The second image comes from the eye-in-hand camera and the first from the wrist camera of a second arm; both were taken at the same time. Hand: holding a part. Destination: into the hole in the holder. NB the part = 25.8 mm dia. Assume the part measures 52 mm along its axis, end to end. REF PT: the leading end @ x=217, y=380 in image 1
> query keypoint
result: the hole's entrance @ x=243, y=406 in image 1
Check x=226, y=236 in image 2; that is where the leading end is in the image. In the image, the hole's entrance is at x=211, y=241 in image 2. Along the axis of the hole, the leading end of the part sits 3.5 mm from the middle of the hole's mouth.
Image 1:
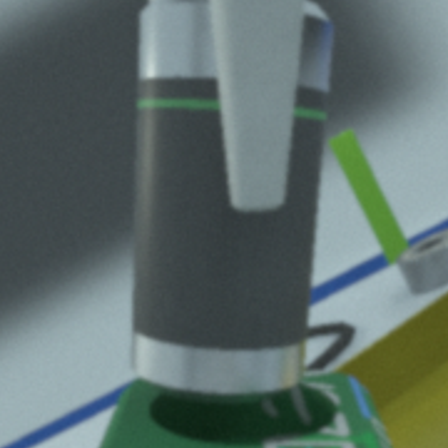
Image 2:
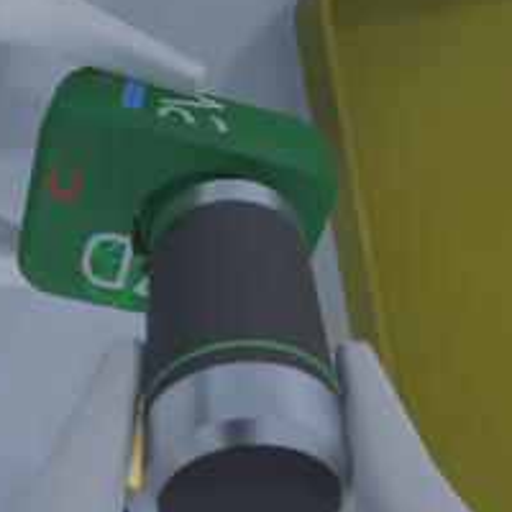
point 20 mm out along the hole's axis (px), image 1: x=243, y=274
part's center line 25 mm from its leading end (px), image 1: x=226, y=211
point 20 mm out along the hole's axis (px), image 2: x=209, y=312
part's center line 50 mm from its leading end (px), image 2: x=248, y=488
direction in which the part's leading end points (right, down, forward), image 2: [-0.07, -0.58, 0.81]
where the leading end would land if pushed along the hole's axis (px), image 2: x=226, y=225
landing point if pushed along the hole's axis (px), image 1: x=217, y=402
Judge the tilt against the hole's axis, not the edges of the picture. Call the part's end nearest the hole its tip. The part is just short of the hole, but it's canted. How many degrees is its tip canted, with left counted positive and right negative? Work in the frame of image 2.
+2.8°
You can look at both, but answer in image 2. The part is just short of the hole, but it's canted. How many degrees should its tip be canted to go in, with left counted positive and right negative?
-2.8°
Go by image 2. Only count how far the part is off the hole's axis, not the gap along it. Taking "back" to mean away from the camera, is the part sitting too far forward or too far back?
too far forward
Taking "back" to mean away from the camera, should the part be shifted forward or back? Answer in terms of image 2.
back
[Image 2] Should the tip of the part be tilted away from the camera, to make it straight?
Yes
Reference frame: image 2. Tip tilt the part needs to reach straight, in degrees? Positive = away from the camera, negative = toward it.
+4.5°
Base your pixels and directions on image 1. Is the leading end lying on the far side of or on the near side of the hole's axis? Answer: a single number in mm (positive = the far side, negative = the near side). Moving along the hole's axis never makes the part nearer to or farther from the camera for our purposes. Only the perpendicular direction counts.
1.8
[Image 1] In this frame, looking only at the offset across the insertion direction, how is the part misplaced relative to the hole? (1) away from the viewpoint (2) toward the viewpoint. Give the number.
1
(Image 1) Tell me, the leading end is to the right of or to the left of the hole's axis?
left
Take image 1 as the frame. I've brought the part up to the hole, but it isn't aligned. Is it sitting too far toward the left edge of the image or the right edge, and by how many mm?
The left edge, 3.9 mm
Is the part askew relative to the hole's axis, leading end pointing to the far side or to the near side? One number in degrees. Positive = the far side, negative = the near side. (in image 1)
-3.8
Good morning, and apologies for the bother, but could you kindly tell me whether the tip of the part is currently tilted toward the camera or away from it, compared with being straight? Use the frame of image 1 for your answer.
Toward
